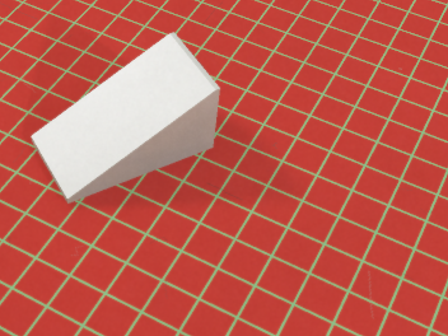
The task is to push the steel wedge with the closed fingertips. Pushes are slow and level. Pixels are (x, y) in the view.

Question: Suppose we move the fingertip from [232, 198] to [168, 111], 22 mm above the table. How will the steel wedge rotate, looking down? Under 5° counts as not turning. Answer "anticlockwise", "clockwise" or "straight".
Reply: anticlockwise
